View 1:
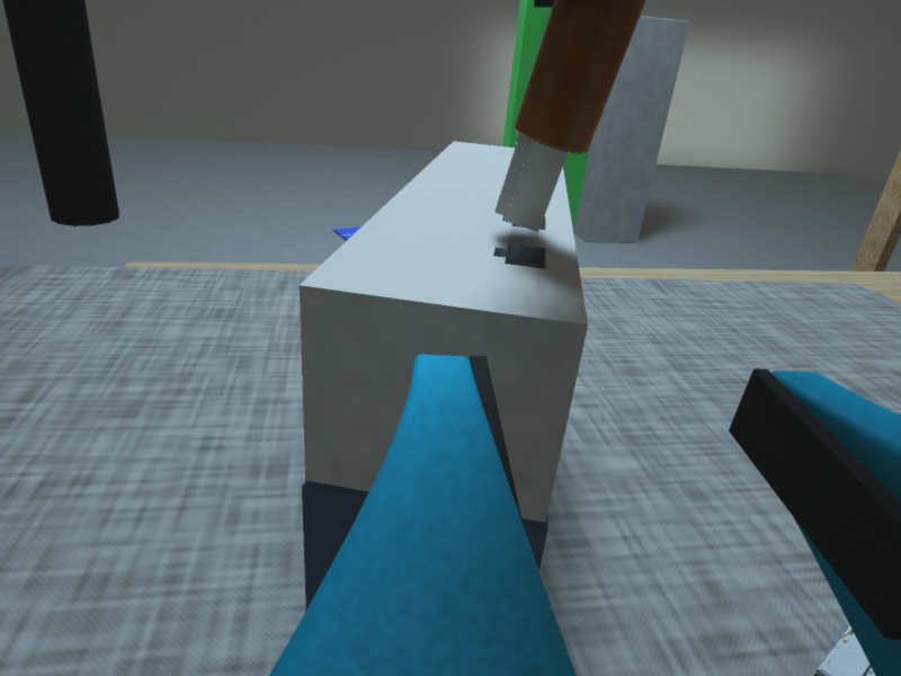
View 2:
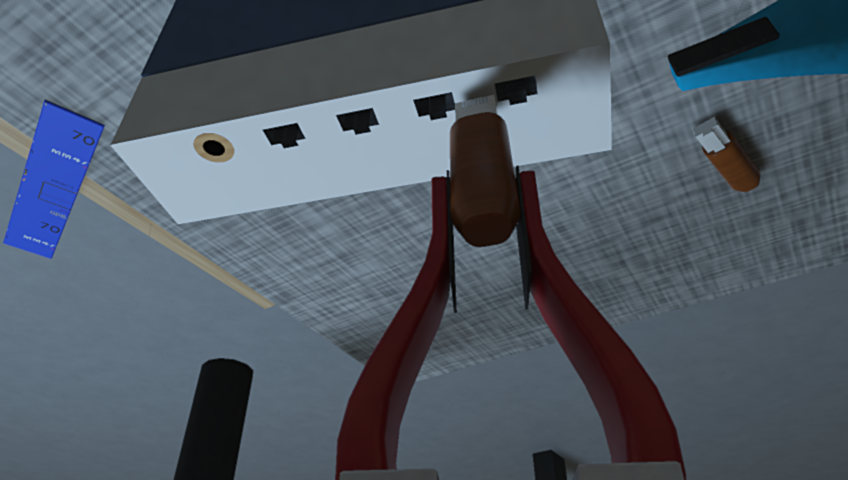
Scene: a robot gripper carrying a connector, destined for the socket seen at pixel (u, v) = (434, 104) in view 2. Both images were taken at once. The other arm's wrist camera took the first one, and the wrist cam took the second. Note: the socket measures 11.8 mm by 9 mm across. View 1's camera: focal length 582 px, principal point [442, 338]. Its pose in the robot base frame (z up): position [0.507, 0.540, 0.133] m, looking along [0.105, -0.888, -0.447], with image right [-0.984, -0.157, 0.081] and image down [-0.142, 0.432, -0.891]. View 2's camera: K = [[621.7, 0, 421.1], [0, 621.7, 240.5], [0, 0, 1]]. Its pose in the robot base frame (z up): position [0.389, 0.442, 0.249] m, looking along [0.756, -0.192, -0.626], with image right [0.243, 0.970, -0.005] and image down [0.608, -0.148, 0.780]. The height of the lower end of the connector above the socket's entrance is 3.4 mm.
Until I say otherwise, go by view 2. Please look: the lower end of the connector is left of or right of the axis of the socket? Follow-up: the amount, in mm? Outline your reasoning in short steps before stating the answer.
Tip at [476, 108], socket at [434, 104]
Gap along the axis ≈ 3.4 mm
Pushed straight in, it lands at [476, 101]
Its miss has a component of 41.3 px right
Scale that way ≈ 3.37 px/mm
Offset = 41.3 / 3.37 = 12.3 mm
=> right, 12.3 mm

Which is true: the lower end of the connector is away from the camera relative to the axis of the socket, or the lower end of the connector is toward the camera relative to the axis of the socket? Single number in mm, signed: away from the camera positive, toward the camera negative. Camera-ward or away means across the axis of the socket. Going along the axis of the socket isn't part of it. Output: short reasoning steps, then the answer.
View 2: tip at [476, 108], socket at [434, 104]
View 1: tip at [522, 218], socket at [529, 220]
Let g be the gap along the axis, d the offset away from view 2's camera, and s the offset to the right in view 2
s ≈ 12.3 mm
In view 2 it looks 1.3 mm out along the axis: 0.63 g + 0.78 d - 0.04 s = 1.3
In view 1 it looks 0.3 mm out along the axis: 0.97 g + 0.04 d - 0.24 s = 0.3
Solving: g = 3.4 mm, d = -0.4 mm
=> -0.4

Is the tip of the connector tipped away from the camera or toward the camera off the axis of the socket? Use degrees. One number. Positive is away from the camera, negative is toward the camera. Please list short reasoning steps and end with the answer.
Tip at [476, 108]
50 mm back along its center line: [485, 212]
If it were straight, that would be at [487, 241]
The difference has a component of 26.1 px toward the camera
At about 2.7 px/mm, that's 26.1 / 2.7 = 9.7 mm
Its back end leans asin(9.7 / 50) = 11° that way, so its tip points away from the camera
=> 11

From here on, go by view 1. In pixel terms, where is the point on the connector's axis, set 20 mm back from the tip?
[559, 111]

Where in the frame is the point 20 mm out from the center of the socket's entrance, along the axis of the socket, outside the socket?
[544, 121]

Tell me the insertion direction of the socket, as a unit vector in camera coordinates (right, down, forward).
[-0.08, 0.89, 0.45]

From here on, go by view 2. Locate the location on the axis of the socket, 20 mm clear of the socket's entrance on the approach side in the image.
[435, 150]

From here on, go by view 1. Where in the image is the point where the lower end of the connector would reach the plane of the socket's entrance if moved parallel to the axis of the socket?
[519, 235]

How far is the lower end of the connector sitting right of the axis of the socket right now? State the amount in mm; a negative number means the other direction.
-1.5
